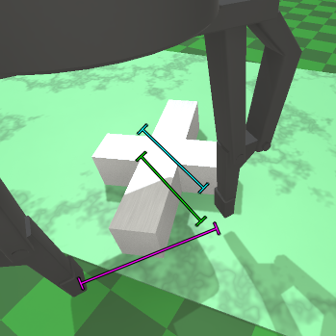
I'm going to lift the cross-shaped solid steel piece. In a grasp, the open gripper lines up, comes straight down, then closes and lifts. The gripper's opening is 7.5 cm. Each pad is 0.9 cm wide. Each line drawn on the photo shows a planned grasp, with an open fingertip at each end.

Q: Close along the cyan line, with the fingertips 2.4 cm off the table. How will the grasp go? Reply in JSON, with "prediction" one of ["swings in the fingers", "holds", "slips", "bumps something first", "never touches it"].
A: {"prediction": "holds"}
